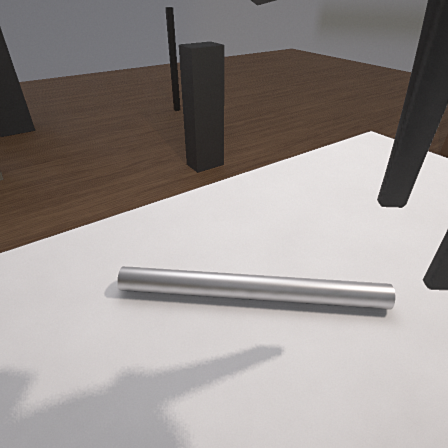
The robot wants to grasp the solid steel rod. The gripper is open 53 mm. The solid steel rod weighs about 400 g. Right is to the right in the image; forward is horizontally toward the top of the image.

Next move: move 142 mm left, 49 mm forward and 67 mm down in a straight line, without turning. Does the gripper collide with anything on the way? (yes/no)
no
